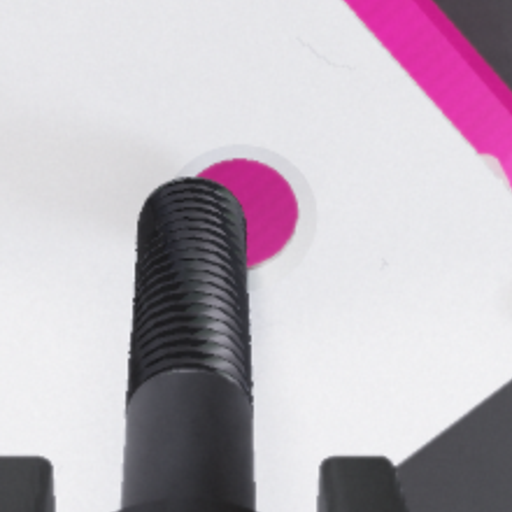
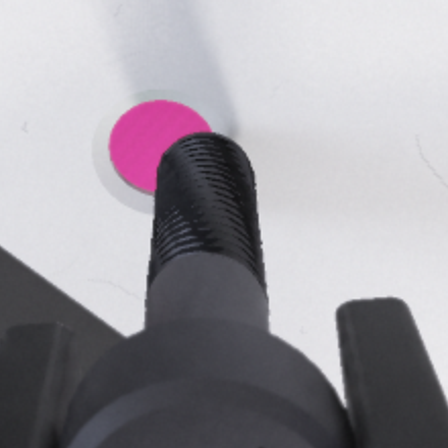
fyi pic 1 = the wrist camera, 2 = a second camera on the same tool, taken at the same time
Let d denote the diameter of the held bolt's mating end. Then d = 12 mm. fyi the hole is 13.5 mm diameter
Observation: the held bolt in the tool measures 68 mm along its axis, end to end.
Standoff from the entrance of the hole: 4 mm
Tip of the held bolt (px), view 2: (205, 176)
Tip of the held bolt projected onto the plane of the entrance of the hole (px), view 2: (205, 160)
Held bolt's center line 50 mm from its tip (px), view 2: (207, 398)
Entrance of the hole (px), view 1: (238, 220)
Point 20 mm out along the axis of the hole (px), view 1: (244, 300)
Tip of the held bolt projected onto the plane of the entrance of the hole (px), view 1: (191, 208)
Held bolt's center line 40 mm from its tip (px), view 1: (188, 458)
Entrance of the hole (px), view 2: (161, 153)
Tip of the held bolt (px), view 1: (192, 222)
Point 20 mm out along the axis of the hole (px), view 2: (157, 241)
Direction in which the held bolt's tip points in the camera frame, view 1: [0.01, -0.67, 0.74]
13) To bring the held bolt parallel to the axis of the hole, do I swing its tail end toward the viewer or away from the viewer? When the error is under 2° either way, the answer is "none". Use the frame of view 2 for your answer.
Away
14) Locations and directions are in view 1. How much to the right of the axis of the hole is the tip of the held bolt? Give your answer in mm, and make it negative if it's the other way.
-5
